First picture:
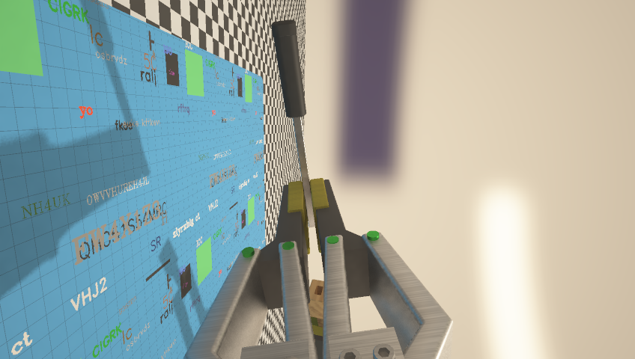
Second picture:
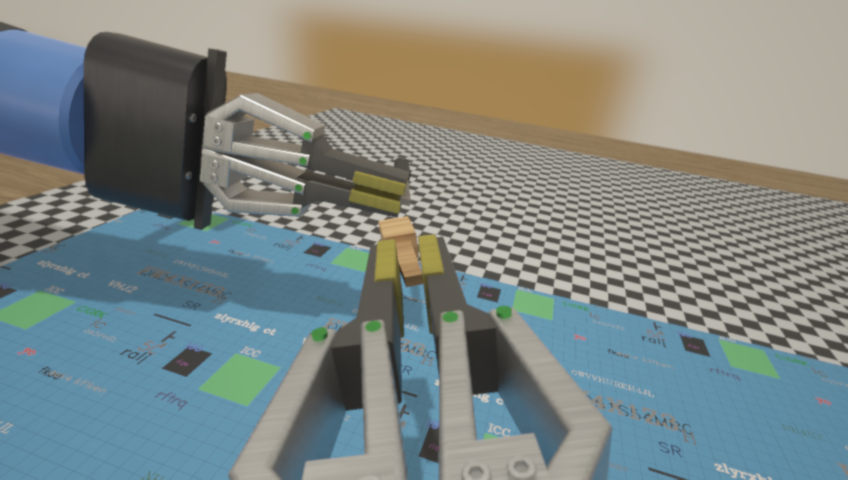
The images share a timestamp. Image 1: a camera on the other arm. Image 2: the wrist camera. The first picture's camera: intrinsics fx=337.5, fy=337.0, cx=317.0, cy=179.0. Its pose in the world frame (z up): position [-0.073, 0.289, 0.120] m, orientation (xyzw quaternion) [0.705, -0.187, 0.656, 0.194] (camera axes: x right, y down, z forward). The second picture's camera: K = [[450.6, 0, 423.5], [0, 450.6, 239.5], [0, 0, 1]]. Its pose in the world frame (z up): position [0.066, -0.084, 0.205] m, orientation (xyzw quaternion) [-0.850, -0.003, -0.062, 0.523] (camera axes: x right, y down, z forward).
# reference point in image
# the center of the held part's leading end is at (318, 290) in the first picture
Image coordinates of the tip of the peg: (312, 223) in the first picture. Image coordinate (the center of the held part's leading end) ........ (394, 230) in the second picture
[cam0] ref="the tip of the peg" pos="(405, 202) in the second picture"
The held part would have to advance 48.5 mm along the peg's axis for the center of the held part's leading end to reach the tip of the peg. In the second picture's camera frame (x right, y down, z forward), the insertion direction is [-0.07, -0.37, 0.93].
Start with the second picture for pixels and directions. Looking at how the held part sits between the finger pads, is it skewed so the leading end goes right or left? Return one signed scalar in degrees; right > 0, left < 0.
-8

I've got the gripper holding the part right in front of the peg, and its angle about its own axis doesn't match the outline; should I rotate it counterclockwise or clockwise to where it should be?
Rotate it 20° clockwise.

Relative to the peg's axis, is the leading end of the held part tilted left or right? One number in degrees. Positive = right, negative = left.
-8

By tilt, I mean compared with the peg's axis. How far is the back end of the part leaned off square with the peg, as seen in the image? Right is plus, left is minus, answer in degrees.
8°

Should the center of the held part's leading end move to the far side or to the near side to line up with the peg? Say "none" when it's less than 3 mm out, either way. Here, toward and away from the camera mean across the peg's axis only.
none

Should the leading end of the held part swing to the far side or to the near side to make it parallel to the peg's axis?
Far side

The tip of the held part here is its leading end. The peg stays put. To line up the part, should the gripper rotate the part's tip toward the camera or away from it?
Rotate the tip 3° away from the camera.
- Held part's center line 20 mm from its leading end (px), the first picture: (321, 307)
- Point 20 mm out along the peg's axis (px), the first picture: (315, 249)
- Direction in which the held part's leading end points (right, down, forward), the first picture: [-0.09, -0.78, -0.63]
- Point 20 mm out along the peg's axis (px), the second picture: (406, 212)
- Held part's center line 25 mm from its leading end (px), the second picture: (403, 251)
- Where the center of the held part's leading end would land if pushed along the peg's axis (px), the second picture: (394, 202)
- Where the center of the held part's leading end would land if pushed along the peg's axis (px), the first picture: (310, 231)
